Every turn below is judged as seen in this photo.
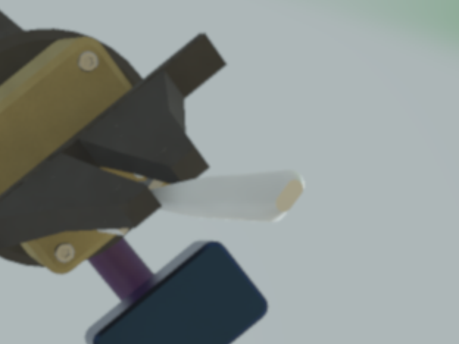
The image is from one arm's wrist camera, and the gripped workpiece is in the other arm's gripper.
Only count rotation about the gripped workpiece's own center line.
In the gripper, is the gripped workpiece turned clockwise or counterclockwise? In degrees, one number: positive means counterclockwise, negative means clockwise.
+15
